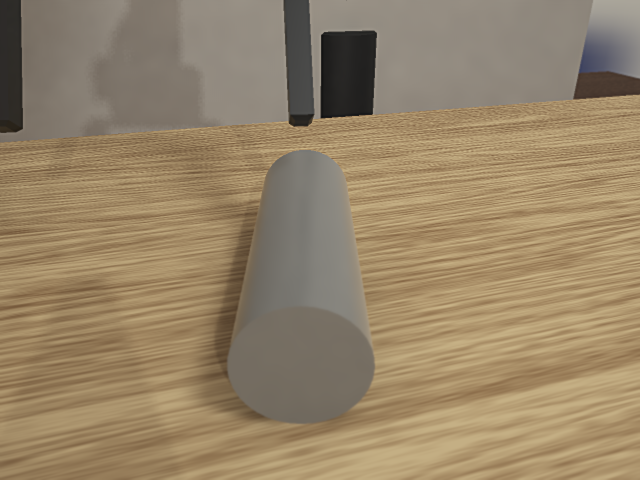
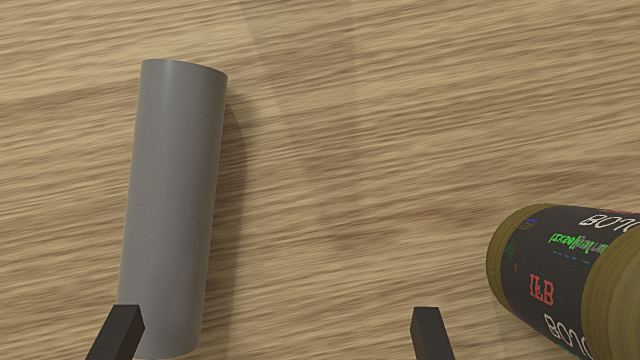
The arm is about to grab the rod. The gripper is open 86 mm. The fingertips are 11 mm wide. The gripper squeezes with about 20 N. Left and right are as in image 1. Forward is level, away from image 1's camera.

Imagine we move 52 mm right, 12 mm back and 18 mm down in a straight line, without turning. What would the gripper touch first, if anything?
Nothing
